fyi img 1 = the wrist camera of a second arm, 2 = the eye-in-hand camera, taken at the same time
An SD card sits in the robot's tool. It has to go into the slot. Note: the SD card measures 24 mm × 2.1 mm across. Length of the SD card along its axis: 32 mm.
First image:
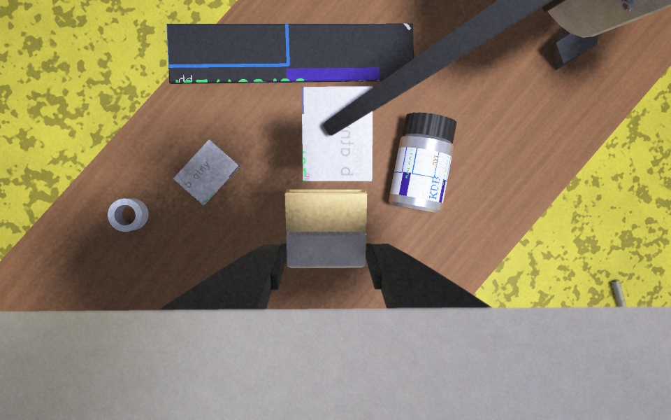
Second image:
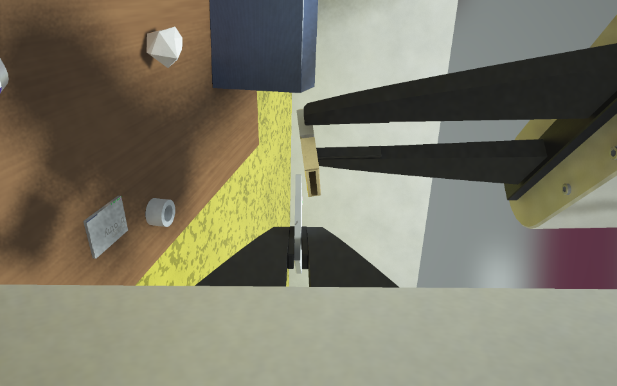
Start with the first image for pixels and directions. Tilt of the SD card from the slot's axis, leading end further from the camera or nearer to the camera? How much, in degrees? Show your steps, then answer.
If it were straight, the SD card would be seen about 76° from end-on
It's seen about 83° from end-on
Its back end leans 83 - 76 = 7° further from the camera, so its leading end points nearer to the camera
Answer: 7 degrees nearer
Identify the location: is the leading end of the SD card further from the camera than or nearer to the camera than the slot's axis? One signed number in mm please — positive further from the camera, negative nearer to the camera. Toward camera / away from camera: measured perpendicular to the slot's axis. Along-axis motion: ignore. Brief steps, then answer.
The first image: leading end at x=337, y=181, slot at x=326, y=190
The second image: leading end at x=299, y=186, slot at x=313, y=184
Let g be the gap along the axis, d the offset away from the first image's camera, and s the offset to the right in the first image
s ≈ 3.9 mm
In the first image it looks 3.4 mm out along the axis: 0.96 g + 0.27 d = 3.4
In the second image it looks -5.7 mm across the axis (right is positive): -1.0 d + 0.03 s = -5.7
Solving: g = 1.9 mm, d = 5.8 mm
Answer: +5.8
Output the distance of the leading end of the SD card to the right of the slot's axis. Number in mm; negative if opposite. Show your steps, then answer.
Leading end at x=337, y=181, slot at x=326, y=190
Gap along the axis ≈ 1.9 mm
Pushed straight in, it lands at x=337, y=186
Its miss has a component of 11.4 px to the right
Scale that way ≈ 2.89 px/mm
Offset = 11.4 / 2.89 = 3.9 mm
Answer: +3.9
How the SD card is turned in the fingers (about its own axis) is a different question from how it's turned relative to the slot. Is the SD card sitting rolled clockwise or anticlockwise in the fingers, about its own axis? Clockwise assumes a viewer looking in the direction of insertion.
anticlockwise
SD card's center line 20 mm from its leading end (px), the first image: x=337, y=122
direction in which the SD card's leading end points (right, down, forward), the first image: [0.00, 0.98, 0.18]
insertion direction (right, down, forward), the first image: [0.00, 0.95, 0.31]
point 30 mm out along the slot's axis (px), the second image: x=323, y=256
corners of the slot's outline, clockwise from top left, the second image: x=308, y=172, x=315, y=171, x=317, y=195, x=311, y=195
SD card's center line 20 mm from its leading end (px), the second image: x=298, y=235
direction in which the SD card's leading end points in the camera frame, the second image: [0.00, -0.93, 0.37]
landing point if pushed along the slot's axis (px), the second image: x=298, y=182
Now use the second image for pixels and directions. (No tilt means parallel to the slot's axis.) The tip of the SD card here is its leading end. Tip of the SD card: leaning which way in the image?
Right
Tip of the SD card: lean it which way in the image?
Left
